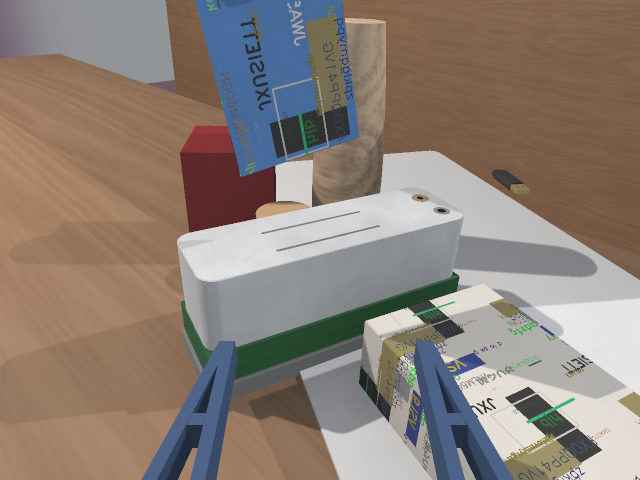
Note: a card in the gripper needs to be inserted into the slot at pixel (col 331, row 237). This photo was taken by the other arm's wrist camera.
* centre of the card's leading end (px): [302, 156]
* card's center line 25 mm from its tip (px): [291, 93]
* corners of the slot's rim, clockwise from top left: [277, 249], [377, 225], [379, 226], [279, 251]
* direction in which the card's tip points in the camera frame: [0.16, 0.86, 0.48]
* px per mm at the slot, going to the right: 2.2
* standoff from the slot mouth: 41.5 mm
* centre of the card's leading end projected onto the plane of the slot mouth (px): [301, 245]

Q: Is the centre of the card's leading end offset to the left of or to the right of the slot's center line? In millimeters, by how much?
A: left, 13.2 mm

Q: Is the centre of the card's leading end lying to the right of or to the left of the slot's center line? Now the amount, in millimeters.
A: left, 13.2 mm

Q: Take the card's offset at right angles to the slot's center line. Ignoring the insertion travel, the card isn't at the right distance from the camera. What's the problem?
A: It's too close to the camera.

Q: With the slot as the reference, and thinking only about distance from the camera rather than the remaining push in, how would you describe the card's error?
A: Closer to the camera than the target

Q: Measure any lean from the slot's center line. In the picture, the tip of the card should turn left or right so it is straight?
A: left

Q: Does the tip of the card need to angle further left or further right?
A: Further left
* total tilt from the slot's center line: 10.9°
